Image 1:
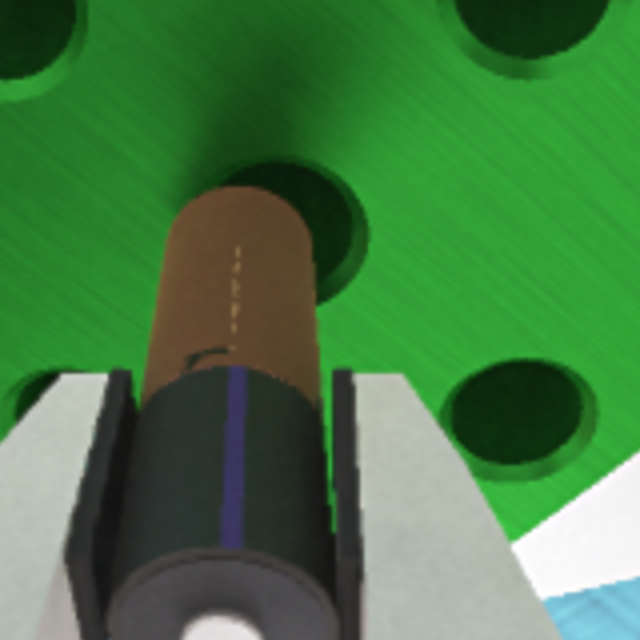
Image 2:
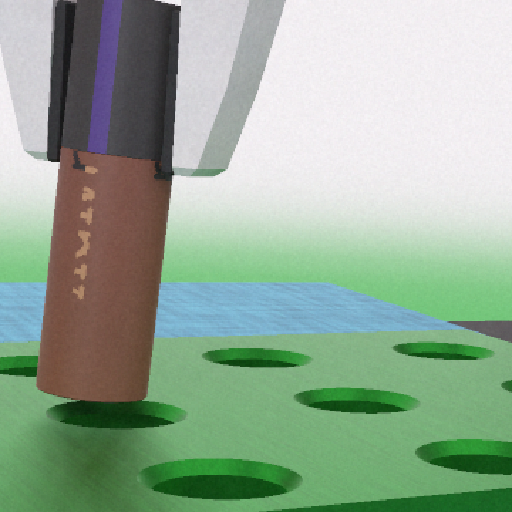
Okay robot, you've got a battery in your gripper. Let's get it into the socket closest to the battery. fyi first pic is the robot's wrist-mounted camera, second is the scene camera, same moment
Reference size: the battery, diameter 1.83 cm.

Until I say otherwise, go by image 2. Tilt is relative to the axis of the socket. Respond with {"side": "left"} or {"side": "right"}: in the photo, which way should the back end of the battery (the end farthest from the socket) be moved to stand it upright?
{"side": "left"}
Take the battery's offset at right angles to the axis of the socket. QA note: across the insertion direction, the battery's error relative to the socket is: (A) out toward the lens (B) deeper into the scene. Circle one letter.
B
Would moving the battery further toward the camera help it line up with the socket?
Yes
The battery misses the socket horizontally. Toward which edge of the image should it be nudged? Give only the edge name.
right
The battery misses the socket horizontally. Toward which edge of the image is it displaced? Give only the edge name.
left
